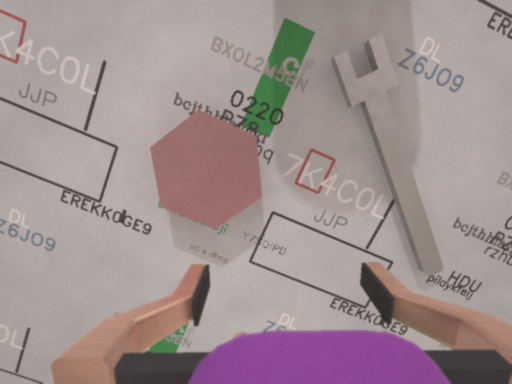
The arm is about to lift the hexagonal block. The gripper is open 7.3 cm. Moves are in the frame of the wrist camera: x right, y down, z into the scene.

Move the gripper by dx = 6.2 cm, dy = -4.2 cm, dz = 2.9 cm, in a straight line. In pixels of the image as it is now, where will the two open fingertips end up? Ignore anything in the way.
(323, 188) and (446, 187)

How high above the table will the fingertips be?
2.3 cm

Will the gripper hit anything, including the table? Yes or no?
No

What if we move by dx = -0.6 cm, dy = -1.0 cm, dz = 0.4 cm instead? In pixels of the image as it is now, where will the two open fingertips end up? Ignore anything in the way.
(198, 253) and (344, 251)

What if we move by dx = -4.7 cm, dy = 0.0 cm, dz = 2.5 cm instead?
(135, 261) and (261, 260)

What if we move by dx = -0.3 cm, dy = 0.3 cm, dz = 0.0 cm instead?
(203, 280) and (353, 278)

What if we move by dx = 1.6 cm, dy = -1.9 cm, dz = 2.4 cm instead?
(244, 228) and (371, 227)
